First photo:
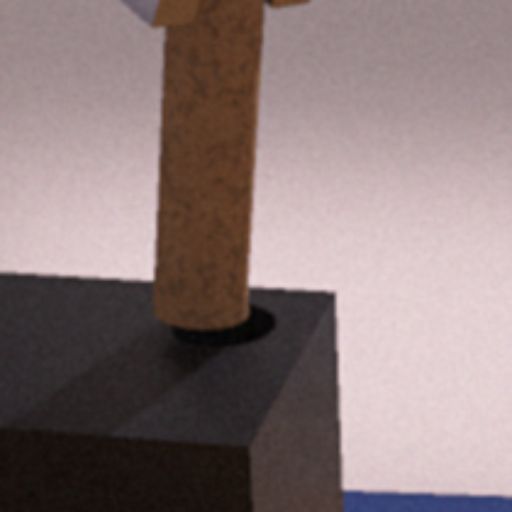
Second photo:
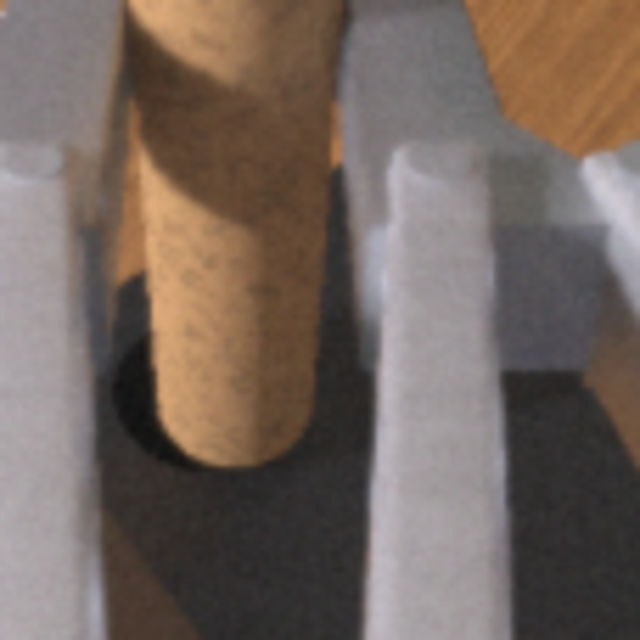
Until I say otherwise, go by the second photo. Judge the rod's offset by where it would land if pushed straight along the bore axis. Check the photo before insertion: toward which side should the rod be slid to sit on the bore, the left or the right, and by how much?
The left, 4.6 mm
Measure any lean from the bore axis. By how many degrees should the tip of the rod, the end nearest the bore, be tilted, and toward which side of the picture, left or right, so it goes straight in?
8° to the left
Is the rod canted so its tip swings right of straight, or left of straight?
Right
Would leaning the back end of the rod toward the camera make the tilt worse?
Yes
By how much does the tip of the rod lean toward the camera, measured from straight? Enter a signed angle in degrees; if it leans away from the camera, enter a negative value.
-2°
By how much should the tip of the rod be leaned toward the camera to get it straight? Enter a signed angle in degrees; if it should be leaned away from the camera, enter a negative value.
2°
